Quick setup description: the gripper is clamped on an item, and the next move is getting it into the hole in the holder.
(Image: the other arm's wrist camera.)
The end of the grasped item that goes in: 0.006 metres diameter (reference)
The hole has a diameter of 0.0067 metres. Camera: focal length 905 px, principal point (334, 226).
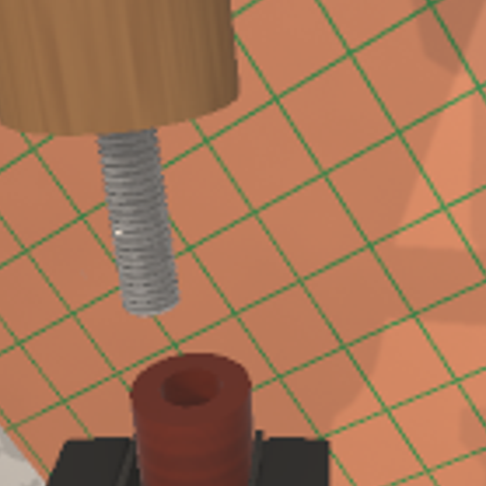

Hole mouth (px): (190, 387)
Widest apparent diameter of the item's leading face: 57 px
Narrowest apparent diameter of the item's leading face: 24 px
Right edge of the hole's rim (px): (221, 383)
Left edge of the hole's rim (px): (159, 391)
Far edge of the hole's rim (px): (188, 369)
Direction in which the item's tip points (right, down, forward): [0.06, 0.93, 0.38]
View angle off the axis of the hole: 53°
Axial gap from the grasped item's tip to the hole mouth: 11.1 mm
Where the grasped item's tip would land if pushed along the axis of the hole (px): (161, 390)
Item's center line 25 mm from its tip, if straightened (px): (126, 69)
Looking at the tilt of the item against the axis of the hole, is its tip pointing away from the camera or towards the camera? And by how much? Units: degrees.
Towards, 5°
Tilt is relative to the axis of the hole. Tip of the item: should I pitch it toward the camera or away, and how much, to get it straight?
Away, 5°
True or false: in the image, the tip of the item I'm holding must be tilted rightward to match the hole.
False
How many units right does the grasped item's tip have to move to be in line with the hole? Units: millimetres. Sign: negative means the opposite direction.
3.2
